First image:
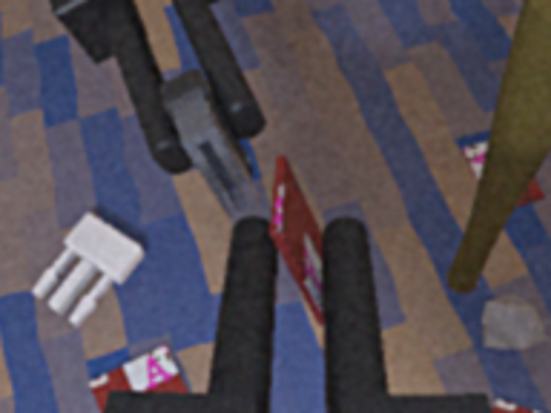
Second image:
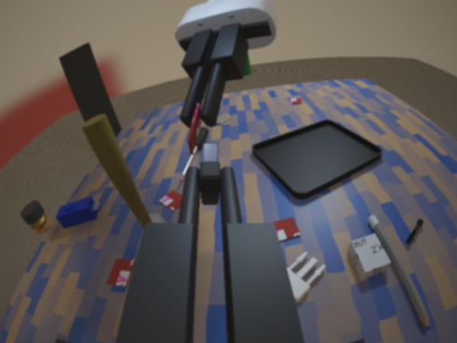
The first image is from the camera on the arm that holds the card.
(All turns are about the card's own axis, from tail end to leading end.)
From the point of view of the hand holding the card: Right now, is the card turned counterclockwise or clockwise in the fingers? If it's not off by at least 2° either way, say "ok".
Counterclockwise
